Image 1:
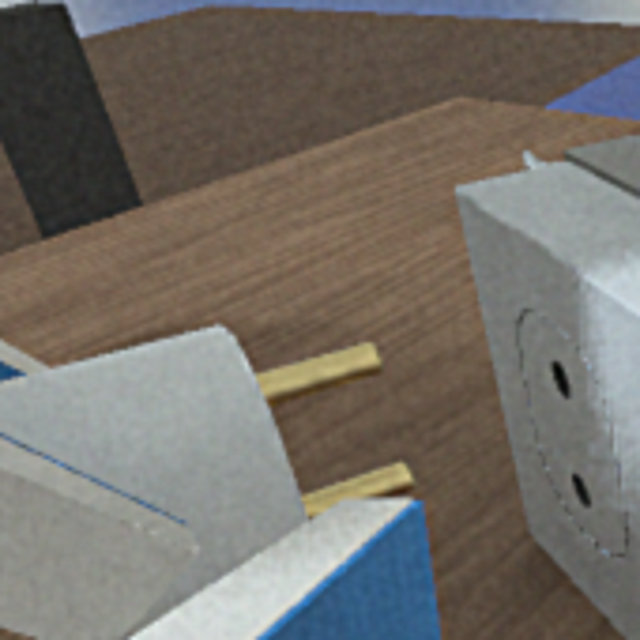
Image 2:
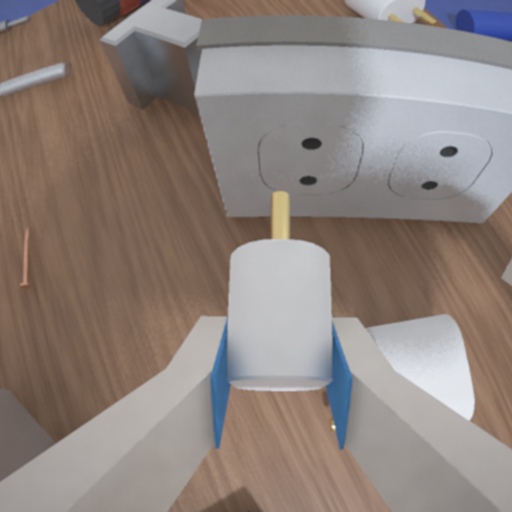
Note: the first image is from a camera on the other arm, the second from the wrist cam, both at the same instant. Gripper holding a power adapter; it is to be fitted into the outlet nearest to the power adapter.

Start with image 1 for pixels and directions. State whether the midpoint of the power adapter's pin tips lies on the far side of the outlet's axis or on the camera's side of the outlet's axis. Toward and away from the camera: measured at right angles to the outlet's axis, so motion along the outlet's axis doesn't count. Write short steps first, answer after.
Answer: Image 1: tip at (395, 417), outlet at (571, 437)
Image 2: tip at (279, 213), outlet at (309, 163)
Let g be the gap along the axis, d the offset away from image 1's camera, and s the offset downward in image 1
s ≈ -10.6 mm
In image 1 it looks 21.0 mm out along the axis: 0.95 g + 0.31 d + 0.01 s = 21.0
In image 2 it looks -8.3 mm across the axis (right is positive): -0.9 d + 0.43 s = -8.3
Solving: g = 20.9 mm, d = 4.2 mm
So: Far side
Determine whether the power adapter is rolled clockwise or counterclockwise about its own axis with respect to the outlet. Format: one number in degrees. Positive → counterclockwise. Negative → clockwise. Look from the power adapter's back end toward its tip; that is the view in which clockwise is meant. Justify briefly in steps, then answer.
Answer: Across its tip, its midline runs from (374, 343) to (413, 486)
Matched to the outlet, that would run from (373, 342) to (414, 487)
So it's rolled about 2° clockwise
So: -2
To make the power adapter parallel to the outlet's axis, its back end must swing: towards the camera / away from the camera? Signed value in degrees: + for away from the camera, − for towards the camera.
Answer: 0
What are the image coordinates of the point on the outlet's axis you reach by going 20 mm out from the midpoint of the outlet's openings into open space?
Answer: (436, 486)
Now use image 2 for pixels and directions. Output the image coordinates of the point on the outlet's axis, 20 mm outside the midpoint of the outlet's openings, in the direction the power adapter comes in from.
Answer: (312, 223)
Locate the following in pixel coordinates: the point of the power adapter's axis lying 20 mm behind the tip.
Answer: (279, 287)
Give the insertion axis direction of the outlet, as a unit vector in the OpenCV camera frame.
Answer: [0.02, -0.96, 0.28]
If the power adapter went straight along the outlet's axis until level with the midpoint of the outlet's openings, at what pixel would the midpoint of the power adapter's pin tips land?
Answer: (279, 148)
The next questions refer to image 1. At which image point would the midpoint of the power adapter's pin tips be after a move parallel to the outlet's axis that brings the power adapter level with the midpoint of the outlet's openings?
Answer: (537, 371)
